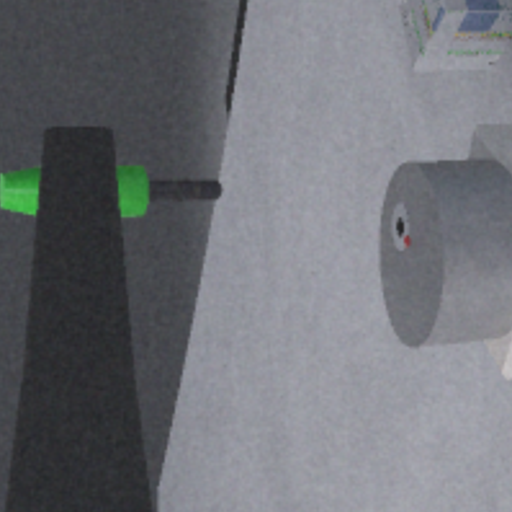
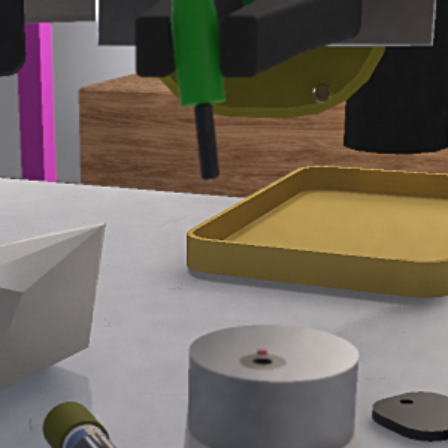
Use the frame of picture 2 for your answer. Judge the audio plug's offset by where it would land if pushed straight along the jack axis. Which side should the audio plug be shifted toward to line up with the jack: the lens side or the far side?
the lens side
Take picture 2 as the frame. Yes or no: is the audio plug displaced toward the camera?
No
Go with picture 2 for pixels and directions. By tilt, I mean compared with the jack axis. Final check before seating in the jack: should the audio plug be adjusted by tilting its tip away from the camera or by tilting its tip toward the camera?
It should be adjusted by tilting its tip 12.3° away from the camera.
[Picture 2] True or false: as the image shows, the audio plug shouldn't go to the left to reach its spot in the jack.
True
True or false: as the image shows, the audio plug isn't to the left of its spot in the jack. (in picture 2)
False
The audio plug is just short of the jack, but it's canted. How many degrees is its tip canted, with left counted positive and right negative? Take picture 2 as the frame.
-7.2°
